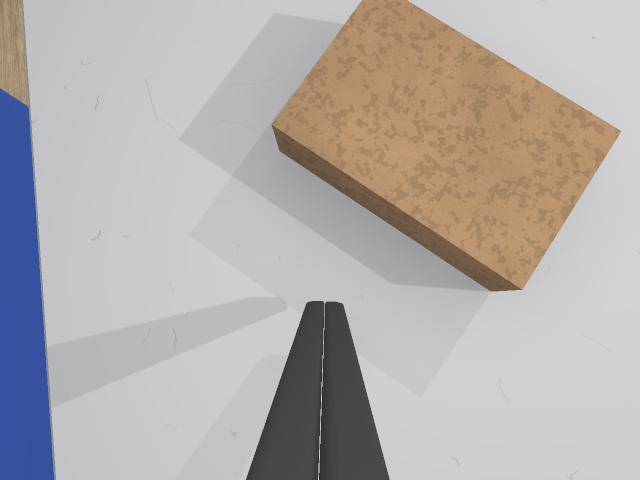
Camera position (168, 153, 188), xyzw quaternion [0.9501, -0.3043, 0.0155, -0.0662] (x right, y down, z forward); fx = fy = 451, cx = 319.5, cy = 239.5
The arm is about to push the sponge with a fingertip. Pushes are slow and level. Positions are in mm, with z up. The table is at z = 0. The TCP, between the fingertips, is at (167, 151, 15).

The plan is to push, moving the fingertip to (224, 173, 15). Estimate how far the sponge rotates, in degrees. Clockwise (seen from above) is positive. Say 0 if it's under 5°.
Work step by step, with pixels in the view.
The push goes from (324, 305) to (410, 174).
In the view, it goes mostly up.
The center of mass is at (435, 142).
The push's line passes through the center of mass.
Pushing up, through the center of mass, slides it with almost no turn.
Answer: 0
